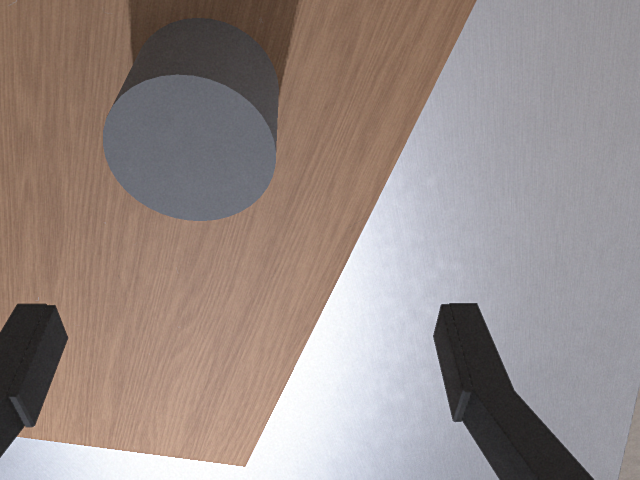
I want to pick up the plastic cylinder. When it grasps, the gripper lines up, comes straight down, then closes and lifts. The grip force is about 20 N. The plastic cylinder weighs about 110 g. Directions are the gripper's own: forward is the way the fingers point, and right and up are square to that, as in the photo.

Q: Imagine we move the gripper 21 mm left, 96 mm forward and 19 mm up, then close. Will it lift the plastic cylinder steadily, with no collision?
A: Yes.
